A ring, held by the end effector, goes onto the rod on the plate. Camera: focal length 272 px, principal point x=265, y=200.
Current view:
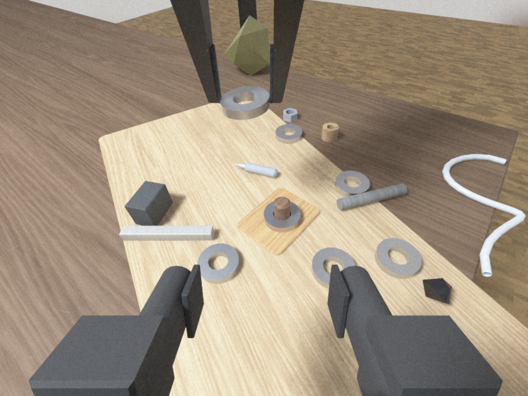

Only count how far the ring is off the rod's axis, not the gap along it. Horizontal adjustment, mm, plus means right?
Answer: 25.0 mm

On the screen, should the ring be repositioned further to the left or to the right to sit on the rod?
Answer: It should be repositioned further to the right.

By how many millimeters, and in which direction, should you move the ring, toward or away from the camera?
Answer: 19.2 mm toward the camera

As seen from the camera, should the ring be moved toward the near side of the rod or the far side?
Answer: near
